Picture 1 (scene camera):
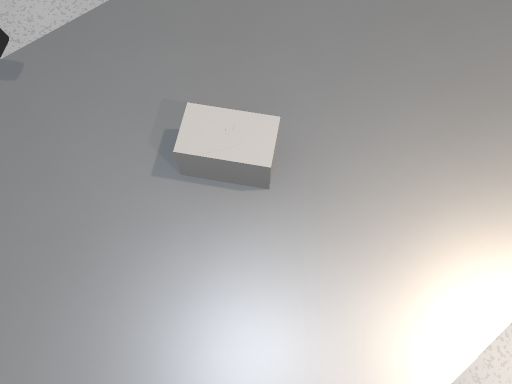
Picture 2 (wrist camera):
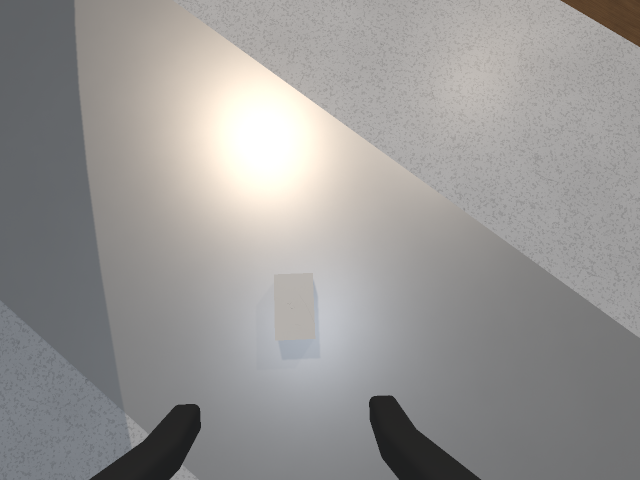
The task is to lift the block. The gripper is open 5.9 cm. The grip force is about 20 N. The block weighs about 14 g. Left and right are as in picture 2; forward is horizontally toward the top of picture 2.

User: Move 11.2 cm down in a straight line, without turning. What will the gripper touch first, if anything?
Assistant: The table
